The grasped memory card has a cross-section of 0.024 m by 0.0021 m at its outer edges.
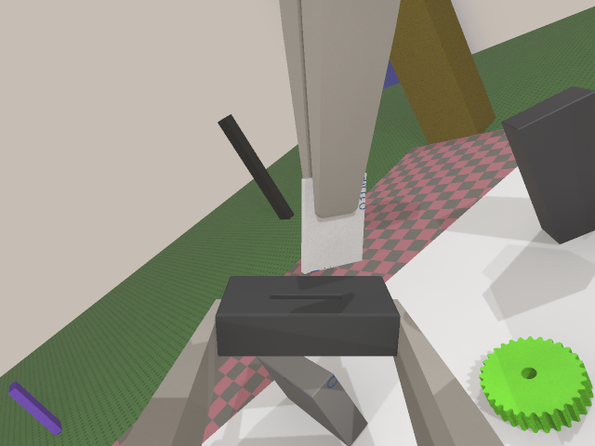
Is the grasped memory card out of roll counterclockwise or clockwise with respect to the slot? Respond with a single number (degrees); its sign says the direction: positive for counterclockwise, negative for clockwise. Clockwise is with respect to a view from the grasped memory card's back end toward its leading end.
29
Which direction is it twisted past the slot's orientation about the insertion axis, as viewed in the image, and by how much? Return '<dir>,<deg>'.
counterclockwise,29
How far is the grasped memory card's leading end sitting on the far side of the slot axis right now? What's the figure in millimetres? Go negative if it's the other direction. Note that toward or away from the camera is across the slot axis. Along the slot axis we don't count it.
1.1
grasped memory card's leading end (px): (332, 266)
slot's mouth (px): (305, 296)
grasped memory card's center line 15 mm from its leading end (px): (333, 225)
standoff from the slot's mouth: 11.3 mm
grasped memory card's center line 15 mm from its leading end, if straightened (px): (333, 225)
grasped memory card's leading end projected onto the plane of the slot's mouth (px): (331, 295)
